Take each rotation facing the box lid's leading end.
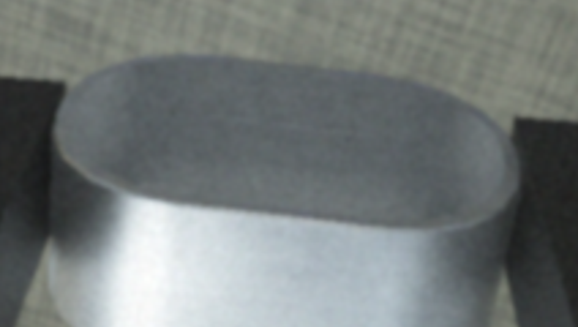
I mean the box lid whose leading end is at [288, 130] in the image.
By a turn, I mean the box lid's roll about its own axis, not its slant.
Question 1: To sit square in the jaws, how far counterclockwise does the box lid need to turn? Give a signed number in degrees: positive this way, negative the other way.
1
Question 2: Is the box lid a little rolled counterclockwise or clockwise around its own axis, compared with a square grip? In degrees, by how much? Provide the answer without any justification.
clockwise, 1 degree
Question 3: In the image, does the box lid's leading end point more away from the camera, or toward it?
toward
